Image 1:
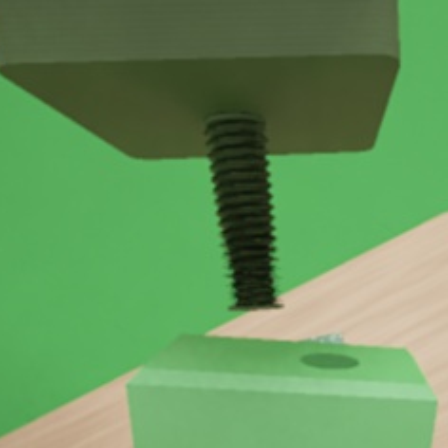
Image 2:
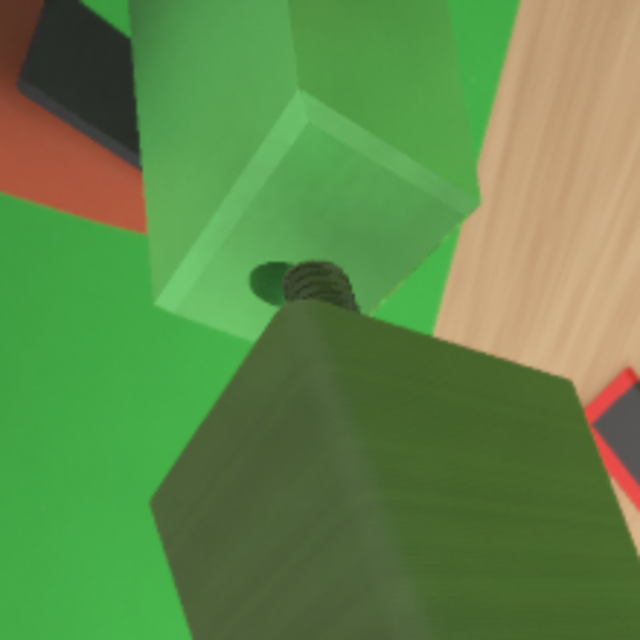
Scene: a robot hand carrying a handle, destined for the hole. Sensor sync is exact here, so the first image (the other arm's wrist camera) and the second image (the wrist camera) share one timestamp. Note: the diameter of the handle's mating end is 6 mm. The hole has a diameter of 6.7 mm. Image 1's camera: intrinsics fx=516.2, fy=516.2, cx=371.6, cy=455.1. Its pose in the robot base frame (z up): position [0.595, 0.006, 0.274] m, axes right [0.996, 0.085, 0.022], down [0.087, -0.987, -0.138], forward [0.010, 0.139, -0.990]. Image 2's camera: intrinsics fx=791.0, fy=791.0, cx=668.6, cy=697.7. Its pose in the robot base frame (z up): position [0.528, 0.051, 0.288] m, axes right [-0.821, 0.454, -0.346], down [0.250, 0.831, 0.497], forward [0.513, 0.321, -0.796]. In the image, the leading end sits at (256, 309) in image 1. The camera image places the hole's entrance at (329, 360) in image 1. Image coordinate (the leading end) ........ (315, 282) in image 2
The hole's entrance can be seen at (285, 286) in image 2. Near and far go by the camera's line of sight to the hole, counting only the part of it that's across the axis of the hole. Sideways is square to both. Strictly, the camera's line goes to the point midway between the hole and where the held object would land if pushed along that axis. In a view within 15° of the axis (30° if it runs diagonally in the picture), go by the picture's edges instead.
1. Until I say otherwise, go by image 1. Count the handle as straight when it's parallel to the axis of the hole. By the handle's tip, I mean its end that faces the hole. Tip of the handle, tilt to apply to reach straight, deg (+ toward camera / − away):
-8°
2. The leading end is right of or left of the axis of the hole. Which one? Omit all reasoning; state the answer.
Left
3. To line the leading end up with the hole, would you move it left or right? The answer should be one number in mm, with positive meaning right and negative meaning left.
7.9
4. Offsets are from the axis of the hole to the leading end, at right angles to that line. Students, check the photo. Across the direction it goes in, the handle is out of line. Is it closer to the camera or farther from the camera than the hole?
Closer
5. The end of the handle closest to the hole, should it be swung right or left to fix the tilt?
It should be swung left.
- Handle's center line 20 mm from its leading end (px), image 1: (230, 83)
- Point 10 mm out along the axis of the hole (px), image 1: (334, 266)
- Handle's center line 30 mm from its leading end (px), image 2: (418, 576)
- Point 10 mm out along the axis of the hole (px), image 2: (296, 375)
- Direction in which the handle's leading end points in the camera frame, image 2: [-0.36, -0.92, 0.14]
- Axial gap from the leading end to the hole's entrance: 5.3 mm
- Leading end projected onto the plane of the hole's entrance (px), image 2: (308, 231)
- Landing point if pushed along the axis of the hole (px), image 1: (257, 360)
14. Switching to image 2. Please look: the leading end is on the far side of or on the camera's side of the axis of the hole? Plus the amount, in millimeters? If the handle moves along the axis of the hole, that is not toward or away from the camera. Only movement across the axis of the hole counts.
Camera's side, 7.5 mm
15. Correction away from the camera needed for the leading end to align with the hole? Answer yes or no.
Yes
